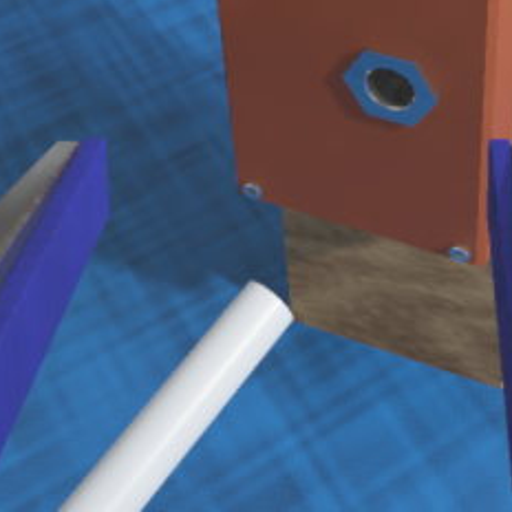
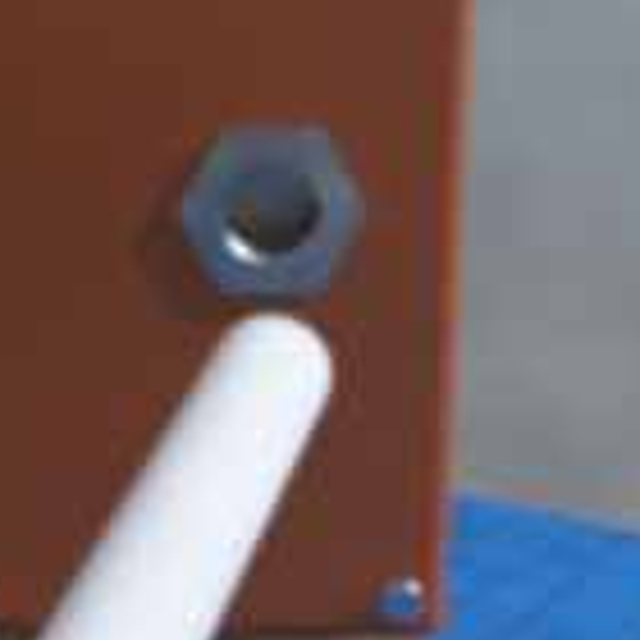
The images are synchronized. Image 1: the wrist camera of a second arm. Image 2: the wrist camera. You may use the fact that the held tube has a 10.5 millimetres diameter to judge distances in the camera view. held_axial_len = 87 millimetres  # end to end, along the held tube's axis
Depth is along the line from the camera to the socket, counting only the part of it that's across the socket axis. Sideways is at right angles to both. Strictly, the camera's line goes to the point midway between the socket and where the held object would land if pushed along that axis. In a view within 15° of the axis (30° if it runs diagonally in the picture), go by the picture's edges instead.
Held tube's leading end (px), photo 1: (270, 301)
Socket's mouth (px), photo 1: (389, 89)
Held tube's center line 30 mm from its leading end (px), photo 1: (155, 442)
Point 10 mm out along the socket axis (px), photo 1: (371, 122)
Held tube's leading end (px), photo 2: (273, 369)
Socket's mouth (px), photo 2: (271, 211)
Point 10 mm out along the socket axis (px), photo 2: (276, 228)
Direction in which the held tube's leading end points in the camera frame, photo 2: [0.26, -0.42, 0.87]
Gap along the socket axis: 53 mm
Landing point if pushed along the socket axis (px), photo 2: (250, 250)
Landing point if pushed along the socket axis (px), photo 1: (379, 101)
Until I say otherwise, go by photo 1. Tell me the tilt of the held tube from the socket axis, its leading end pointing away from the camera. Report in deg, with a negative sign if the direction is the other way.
-17
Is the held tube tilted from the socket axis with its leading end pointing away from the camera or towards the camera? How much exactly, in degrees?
Towards, 17°
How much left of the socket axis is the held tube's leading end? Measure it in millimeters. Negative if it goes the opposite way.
+1
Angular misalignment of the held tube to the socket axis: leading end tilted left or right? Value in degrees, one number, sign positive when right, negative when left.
+11
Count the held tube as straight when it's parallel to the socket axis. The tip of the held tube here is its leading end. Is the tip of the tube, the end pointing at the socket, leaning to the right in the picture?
Yes
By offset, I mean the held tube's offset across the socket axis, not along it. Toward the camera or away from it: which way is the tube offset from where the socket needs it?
Away
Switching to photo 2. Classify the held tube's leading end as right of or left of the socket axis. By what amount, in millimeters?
Left, 2 mm
